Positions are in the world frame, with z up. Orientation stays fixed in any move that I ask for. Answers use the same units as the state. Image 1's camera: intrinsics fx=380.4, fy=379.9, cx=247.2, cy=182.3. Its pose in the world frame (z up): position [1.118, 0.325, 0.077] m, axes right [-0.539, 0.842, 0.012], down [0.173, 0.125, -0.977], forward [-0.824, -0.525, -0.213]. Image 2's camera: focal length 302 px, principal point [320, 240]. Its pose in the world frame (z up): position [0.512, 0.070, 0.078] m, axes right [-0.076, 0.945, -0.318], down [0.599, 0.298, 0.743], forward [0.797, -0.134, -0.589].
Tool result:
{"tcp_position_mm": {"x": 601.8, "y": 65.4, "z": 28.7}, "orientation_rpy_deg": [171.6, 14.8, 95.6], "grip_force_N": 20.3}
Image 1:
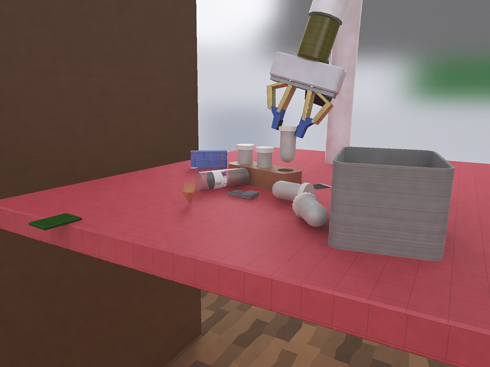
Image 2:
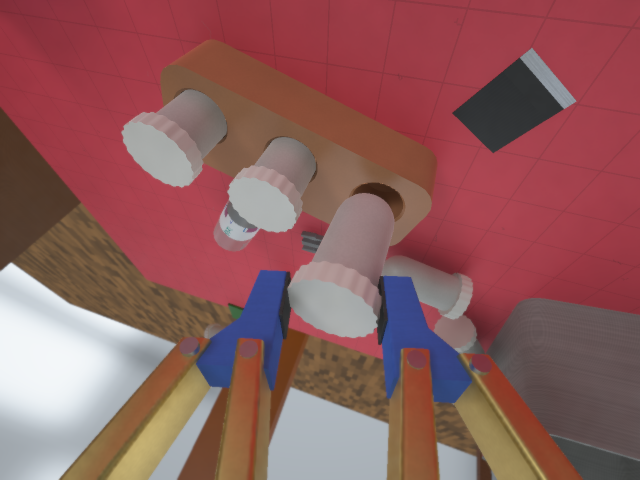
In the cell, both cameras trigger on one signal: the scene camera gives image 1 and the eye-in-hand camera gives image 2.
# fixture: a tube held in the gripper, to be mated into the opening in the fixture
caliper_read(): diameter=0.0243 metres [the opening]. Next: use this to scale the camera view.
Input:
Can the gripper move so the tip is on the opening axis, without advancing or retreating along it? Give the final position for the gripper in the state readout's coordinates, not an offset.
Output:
{"x": 610.5, "y": 67.6, "z": 28.7}

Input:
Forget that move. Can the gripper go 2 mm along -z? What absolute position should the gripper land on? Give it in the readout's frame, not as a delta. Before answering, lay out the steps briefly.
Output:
Now at {"x": 601.8, "y": 65.4, "z": 28.7}
Move by {"x": 0.0, "y": 0.0, "z": -2.0}
x: 601.8 + 0.0 = 601.8
y: 65.4 + 0.0 = 65.4
z: 28.7 - 2.0 = 26.7
Answer: {"x": 601.8, "y": 65.4, "z": 26.7}
